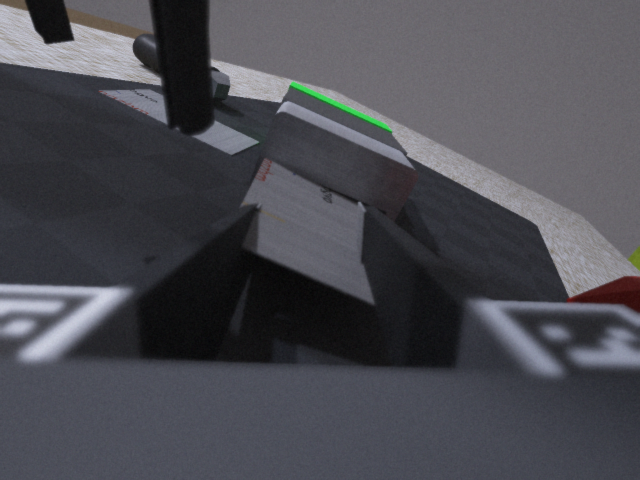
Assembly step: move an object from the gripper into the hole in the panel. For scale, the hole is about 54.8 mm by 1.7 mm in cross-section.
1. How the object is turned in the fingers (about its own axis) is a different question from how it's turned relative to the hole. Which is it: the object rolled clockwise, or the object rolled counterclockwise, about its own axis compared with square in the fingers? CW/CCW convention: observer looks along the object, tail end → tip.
clockwise
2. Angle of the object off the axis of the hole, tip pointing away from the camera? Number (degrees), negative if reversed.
0
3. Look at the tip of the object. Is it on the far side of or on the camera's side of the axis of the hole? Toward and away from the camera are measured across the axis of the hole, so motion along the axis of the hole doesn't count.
camera's side
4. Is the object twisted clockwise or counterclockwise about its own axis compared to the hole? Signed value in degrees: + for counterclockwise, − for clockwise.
-4
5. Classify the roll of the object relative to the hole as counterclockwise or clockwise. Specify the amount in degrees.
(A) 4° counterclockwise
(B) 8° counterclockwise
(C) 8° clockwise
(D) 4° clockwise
D
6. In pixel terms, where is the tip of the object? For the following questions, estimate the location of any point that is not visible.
[316, 184]
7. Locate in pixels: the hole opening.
[335, 192]
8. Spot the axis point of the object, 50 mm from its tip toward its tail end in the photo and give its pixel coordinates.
[315, 226]
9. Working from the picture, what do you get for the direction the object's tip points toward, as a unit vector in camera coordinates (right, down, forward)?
[0.00, -0.44, 0.90]
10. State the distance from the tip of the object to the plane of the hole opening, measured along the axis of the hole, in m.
0.001 m
